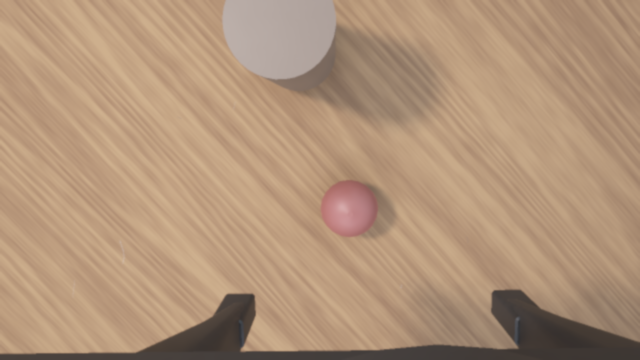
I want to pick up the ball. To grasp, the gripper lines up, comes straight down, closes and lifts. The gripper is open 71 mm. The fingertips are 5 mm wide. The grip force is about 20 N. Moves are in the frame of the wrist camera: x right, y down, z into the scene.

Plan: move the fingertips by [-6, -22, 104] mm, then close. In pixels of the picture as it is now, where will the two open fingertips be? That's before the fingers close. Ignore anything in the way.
[272, 209] and [406, 207]

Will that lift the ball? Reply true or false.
true

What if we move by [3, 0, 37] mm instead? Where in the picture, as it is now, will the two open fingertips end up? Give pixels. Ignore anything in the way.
[276, 279] and [462, 276]
